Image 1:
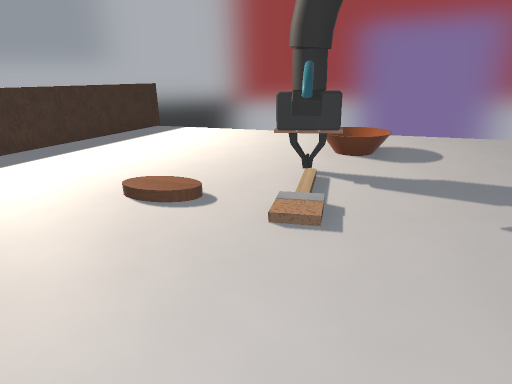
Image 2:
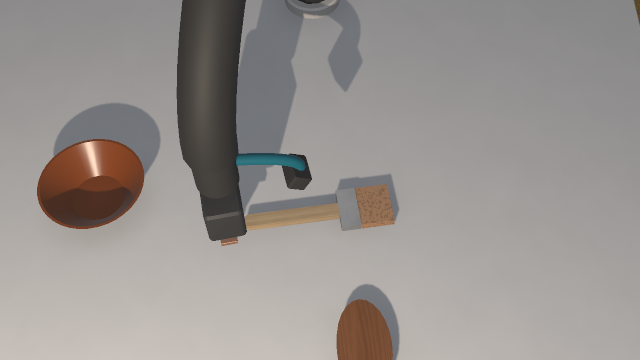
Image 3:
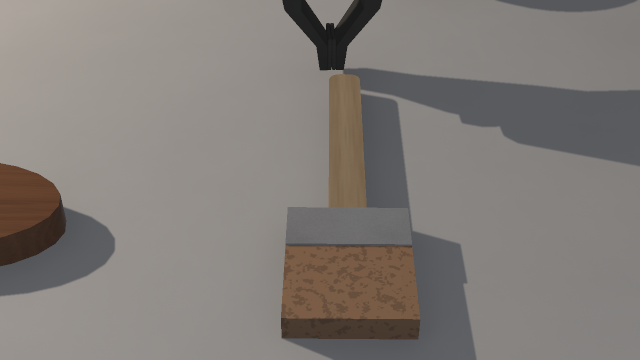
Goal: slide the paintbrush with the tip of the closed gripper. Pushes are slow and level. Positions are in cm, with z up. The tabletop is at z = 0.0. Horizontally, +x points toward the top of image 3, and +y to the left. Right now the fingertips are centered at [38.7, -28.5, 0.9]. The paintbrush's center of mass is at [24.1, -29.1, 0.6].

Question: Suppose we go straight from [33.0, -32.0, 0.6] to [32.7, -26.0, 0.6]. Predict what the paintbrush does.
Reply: It slides, and turns counterclockwise by about 25° (seen from above).
